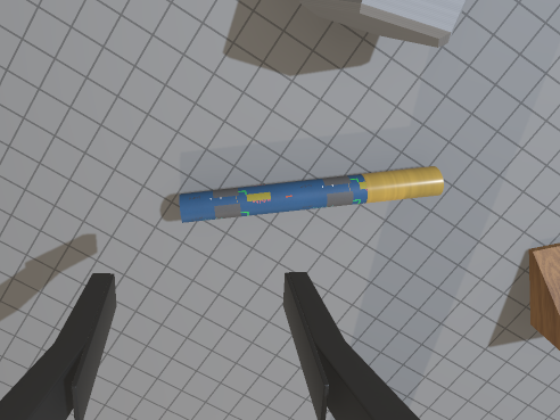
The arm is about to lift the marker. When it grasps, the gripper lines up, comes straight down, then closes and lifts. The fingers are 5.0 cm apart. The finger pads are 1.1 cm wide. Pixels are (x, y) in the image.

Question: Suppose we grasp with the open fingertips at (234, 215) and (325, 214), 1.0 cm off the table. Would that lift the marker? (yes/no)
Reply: no
